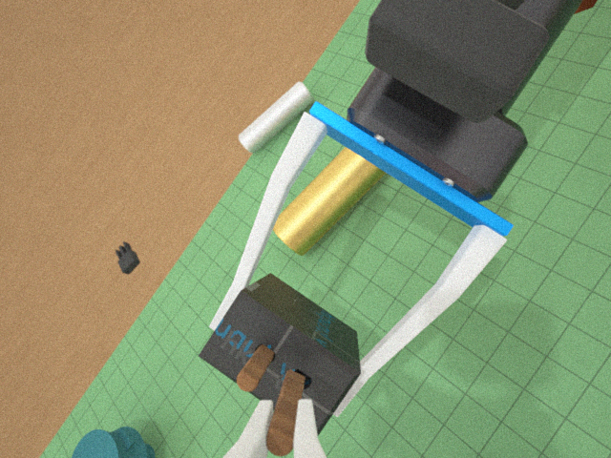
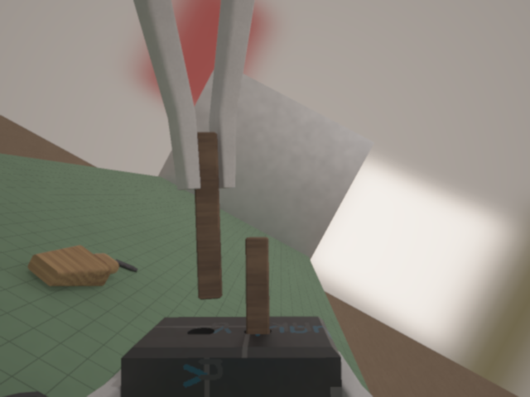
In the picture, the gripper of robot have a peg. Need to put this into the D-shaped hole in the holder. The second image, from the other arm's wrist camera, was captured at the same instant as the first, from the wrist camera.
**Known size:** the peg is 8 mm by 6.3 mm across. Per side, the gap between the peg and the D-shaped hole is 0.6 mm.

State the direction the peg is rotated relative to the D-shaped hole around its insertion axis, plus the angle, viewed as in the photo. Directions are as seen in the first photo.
counterclockwise, 7.6°
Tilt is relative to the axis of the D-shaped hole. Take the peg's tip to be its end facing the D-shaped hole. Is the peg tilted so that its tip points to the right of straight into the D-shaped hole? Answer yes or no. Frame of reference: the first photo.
no
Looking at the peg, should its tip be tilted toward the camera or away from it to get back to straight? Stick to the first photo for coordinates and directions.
toward
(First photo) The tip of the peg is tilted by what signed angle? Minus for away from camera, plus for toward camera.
-3.9°
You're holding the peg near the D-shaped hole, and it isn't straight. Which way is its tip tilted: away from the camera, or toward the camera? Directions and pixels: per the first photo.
away
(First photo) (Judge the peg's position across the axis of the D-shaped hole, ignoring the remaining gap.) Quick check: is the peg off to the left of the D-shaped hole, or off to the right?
It's off to the left.
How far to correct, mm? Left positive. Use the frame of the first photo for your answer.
-2.7 mm
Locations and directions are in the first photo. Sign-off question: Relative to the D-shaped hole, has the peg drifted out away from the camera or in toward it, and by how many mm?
In toward the camera, 4.5 mm
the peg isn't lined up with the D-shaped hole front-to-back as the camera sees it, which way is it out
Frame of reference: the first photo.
forward, toward the camera
